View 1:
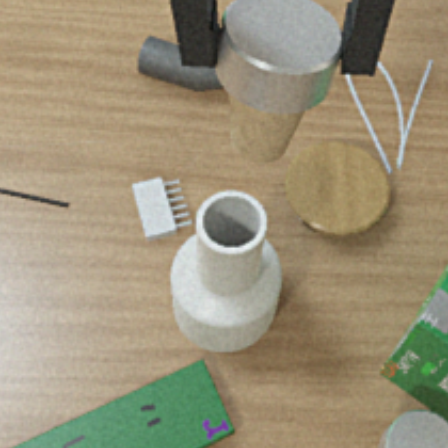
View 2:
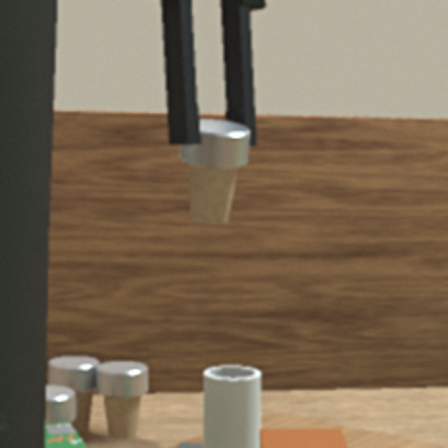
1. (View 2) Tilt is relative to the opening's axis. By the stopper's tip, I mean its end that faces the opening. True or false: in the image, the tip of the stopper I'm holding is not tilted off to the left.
False

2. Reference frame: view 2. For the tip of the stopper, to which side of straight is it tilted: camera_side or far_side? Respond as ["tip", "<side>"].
["tip", "far_side"]

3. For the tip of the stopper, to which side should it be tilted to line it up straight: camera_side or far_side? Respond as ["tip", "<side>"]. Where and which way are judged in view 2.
["tip", "camera_side"]

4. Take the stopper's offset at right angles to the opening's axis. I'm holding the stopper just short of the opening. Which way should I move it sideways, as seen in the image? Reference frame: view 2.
Right.

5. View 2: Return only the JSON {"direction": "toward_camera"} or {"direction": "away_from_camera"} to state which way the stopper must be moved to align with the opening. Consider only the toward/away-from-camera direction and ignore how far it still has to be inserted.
{"direction": "toward_camera"}

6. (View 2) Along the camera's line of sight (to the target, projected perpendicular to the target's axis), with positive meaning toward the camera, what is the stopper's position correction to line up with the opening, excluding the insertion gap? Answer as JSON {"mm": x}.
{"mm": 1.8}

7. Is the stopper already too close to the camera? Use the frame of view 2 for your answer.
No
